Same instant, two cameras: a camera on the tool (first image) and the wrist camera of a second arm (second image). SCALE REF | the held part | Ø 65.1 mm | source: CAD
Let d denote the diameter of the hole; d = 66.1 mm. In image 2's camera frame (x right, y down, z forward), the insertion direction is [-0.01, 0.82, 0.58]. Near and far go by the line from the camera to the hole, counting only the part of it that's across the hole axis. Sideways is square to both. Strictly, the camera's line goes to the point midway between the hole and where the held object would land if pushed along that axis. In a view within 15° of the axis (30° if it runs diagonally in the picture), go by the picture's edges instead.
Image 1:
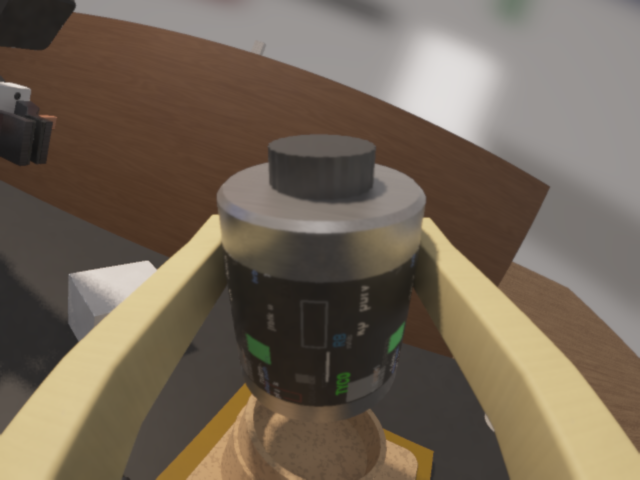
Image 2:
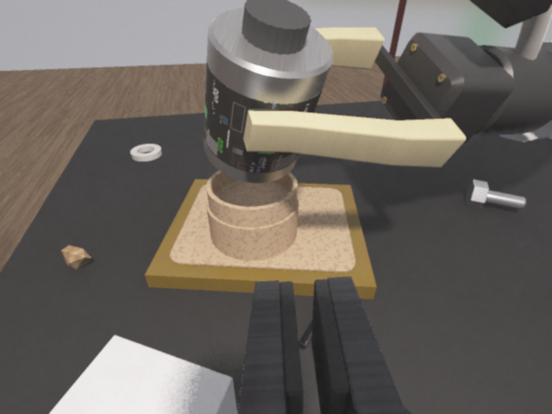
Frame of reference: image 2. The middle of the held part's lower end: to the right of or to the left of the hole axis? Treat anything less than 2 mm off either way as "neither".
neither
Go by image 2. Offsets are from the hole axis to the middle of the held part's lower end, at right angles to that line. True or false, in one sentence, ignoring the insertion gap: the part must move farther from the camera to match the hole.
True, it must move farther from the camera.
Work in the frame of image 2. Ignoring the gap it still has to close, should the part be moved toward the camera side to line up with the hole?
No
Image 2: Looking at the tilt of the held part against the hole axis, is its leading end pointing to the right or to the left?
Left
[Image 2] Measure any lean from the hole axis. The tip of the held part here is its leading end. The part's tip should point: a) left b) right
b
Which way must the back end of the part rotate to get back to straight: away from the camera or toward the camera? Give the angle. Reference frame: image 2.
Away from the camera, 19°
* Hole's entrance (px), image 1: [319, 426]
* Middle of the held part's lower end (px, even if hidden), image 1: [318, 362]
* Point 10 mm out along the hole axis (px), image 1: [327, 414]
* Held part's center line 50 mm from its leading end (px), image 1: [320, 261]
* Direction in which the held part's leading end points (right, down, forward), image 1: [0.00, 0.89, 0.45]
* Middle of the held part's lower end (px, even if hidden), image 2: [251, 149]
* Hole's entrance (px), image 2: [252, 183]
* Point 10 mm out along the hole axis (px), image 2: [251, 172]
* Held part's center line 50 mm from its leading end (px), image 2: [263, 86]
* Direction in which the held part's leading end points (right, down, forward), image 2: [-0.21, 0.58, 0.79]
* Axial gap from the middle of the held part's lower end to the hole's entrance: 36.8 mm
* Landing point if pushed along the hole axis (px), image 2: [252, 193]
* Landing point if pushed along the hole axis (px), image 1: [290, 414]
